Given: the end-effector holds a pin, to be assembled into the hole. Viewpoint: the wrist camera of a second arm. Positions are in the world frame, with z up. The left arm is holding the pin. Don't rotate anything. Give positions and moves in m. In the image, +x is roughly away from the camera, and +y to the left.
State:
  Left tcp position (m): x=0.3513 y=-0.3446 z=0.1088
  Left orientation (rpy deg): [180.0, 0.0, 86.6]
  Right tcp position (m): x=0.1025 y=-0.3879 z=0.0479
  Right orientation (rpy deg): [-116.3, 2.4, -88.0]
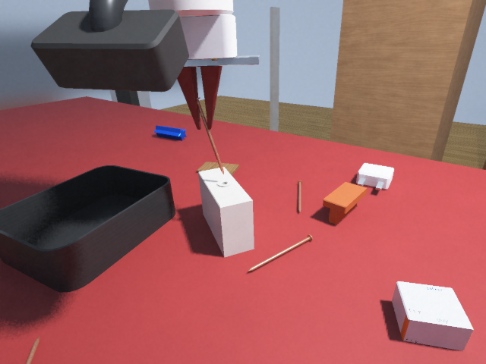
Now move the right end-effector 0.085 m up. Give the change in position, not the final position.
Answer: x=0.0000 y=0.0000 z=0.0850

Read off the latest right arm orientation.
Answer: [-116.3, 2.4, -88.0]
